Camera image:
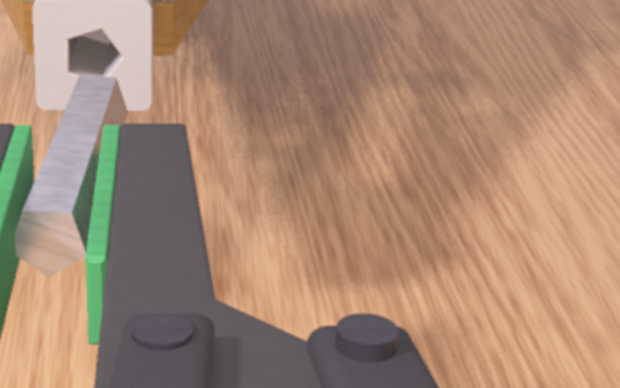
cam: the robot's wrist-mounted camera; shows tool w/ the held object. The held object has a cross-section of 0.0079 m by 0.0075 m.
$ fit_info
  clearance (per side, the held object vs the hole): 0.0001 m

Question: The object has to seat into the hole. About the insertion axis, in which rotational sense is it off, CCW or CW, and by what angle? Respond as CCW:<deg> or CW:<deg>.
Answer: CW:19.0
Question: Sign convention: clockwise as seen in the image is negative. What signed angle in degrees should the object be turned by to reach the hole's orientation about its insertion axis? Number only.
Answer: 19.0
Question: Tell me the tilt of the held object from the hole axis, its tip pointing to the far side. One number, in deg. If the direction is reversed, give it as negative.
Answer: -1.3
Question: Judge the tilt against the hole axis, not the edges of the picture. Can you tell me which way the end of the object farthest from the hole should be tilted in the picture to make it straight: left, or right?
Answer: Right
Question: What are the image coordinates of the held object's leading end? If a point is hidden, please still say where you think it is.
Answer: [97, 100]
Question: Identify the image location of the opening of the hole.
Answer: [92, 56]
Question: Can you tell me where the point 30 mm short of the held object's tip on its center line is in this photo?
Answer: [62, 200]
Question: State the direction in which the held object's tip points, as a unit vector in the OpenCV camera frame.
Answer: [0.07, -0.42, 0.90]
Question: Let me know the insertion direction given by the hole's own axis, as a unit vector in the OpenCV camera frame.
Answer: [0.00, -0.42, 0.91]
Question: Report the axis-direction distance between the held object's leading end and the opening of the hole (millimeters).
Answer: 18 mm
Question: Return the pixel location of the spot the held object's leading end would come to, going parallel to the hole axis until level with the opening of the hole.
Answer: [104, 57]
